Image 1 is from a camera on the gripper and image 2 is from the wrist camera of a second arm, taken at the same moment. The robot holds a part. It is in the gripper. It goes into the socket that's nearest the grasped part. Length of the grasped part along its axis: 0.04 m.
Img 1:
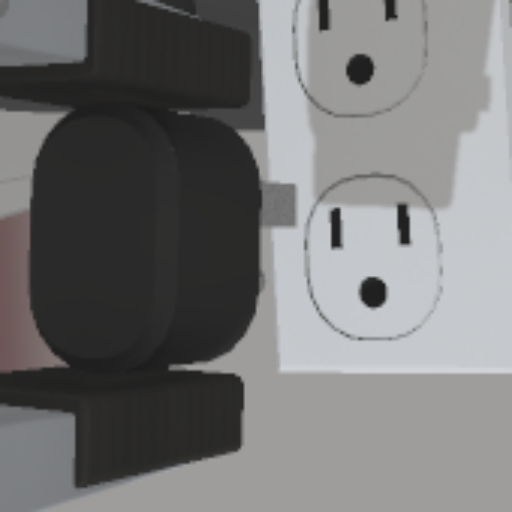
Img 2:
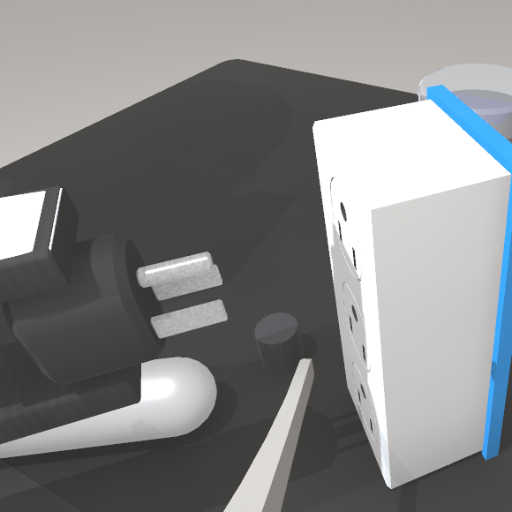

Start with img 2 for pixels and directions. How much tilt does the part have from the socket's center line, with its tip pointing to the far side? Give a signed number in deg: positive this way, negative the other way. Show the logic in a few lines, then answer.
If it were straight, the part would be seen about 92° from end-on
It's seen about 96° from end-on
Its back end leans 96 - 92 = 4° to the far side, so its tip points to the near side
So: -4
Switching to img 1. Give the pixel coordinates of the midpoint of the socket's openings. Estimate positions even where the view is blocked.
[371, 257]
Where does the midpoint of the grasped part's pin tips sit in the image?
[254, 240]
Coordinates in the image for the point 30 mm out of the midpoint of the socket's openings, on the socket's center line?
[276, 262]
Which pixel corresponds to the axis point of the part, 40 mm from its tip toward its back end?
[93, 236]
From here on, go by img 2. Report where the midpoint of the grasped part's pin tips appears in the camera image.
[217, 277]
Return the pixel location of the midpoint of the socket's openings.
[345, 229]
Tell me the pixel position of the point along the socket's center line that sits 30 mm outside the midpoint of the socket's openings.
[229, 259]
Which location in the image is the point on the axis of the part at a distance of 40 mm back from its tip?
[36, 323]
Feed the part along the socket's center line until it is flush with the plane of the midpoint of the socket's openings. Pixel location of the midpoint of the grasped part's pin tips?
[348, 242]
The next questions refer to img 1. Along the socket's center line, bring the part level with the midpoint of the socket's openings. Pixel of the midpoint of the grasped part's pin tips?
[363, 237]
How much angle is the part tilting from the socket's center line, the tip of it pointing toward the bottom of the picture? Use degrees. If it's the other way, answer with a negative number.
1
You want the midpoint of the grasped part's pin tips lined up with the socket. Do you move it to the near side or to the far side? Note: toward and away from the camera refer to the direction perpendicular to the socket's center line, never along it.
Near side
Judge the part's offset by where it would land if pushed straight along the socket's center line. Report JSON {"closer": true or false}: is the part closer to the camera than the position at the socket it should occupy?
{"closer": false}
